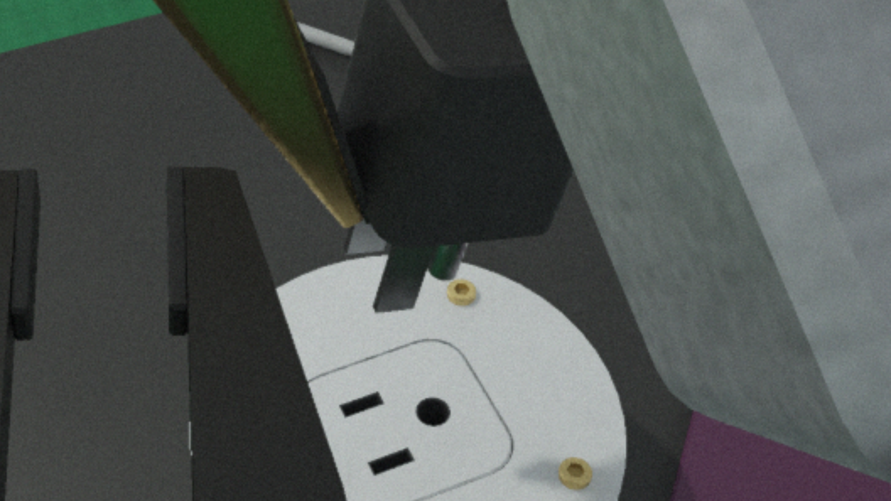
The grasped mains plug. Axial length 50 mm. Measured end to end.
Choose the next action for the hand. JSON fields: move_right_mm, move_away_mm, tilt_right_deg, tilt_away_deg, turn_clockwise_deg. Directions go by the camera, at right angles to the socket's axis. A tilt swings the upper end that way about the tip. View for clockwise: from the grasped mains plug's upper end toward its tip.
{"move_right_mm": -0.1, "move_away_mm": 0.2, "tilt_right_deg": -12, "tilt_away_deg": -7, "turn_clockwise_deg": -3}
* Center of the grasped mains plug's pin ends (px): (407, 276)
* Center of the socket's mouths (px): (402, 422)
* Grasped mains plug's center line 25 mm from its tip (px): (448, 153)
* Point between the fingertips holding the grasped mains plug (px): (471, 137)
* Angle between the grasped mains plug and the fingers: 27°
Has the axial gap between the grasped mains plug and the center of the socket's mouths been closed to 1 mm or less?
No
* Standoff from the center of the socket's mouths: 40 mm
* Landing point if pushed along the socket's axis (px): (403, 423)
